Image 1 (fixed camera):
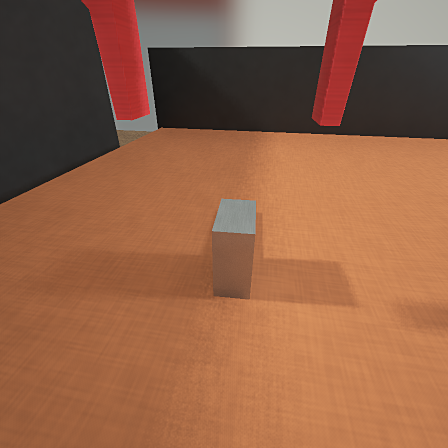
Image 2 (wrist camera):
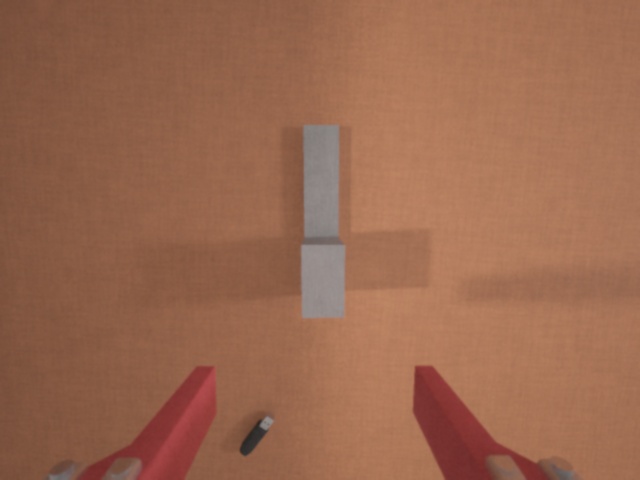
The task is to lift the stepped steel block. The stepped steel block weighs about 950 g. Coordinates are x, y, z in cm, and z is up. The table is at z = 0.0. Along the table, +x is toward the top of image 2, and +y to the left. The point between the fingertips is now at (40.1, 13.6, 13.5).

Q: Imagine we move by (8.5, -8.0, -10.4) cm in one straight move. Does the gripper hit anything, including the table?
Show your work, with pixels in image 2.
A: Path of the gripper's tip: (315, 389) to (417, 203)
Height above the table: 13.5 cm to 3.2 cm
After 10.9 cm, a finger hits the stepped steel block at (321, 255).
Answer: Yes

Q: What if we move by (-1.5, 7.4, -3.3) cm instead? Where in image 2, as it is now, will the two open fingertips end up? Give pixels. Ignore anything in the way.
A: (106, 378) and (263, 377)

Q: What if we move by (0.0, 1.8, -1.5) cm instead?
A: (190, 370) and (366, 370)

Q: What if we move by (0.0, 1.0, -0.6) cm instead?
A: (198, 382) and (387, 381)

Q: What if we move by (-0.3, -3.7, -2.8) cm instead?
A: (302, 362) and (462, 362)

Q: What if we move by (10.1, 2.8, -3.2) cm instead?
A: (175, 167) and (344, 168)

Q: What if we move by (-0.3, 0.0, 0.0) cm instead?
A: (216, 397) and (413, 396)
